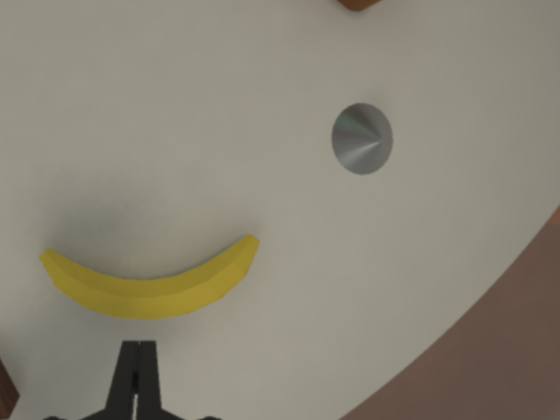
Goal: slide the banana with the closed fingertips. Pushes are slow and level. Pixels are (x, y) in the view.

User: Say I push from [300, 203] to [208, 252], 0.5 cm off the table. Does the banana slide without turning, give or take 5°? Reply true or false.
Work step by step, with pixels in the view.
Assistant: In the view, it goes mostly left.
The center of mass is at [150, 288].
The push's line passes through the center of mass.
Pushing left, through the center of mass, slides it with almost no turn.
Answer: true
